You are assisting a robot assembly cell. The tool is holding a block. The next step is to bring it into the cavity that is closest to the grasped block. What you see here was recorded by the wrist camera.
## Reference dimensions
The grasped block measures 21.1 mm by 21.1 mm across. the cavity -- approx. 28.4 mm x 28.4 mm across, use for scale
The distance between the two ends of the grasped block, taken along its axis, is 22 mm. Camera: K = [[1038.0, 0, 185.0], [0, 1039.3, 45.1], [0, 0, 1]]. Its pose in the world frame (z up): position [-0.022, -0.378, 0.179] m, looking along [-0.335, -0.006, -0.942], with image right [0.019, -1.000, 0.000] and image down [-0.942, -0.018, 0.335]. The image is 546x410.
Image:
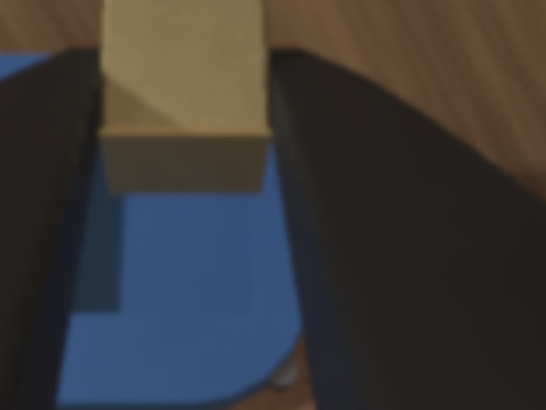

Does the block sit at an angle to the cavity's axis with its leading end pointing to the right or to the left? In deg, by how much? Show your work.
Leading end at (185, 127)
20 mm back along its center line: (185, 61)
If it were straight, that would be at (185, 61)
The difference has a component of 0.1 px to the left
At about 7.87 px/mm, that's 0.1 / 7.87 = 0.0 mm
Its tail end leans asin(0.0 / 20) = 0° that way
Answer: 0°
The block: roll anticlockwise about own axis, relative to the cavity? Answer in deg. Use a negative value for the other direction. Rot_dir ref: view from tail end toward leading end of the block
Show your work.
Across its leading end, its midline runs from (117, 127) to (253, 127)
Matched to the cavity, that would run from (117, 127) to (253, 127)
So it's rolled about 0°
Answer: 0
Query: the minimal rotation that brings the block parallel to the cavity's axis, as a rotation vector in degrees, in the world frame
[0, 0, 0]
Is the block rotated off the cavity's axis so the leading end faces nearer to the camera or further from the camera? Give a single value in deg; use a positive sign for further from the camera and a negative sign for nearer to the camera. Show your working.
If it were straight, the block would be seen about 25° from end-on
It's seen about 25° from end-on
Its tail end leans 25 - 25 = 0°
Answer: 0
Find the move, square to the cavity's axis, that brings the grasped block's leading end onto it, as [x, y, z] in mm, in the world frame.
[-4.2, 3.9, 4.7]
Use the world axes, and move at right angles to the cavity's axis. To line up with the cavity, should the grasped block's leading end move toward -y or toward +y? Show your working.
Move to the right ≈ -4.1 mm, along [0.04, -1.00, -0.03]
Move further from the camera ≈ -6.2 mm, along [0.66, 0.05, -0.75]
y: -4.1 × -1.0 + -6.2 × 0.05 = 3.8 mm
Answer: +y
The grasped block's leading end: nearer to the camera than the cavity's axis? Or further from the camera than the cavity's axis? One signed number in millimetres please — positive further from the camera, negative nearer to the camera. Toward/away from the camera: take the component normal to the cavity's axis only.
+6.2
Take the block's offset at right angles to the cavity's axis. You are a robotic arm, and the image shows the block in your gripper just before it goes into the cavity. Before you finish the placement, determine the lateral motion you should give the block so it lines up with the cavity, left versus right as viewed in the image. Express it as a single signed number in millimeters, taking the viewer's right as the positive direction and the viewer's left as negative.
-4.1 mm
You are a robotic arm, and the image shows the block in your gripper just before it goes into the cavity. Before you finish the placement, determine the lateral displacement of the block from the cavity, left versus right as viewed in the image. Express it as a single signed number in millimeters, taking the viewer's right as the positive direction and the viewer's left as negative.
+4.1 mm
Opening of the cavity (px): (161, 225)
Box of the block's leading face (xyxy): [115, 67, 256, 191]
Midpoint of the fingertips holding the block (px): (185, 62)
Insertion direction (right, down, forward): [0.00, 0.49, 0.87]
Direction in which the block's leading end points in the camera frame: [0.00, 0.49, 0.87]
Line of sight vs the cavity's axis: 19°
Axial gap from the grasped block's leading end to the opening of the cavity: 24.1 mm
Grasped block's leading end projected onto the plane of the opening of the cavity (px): (185, 188)
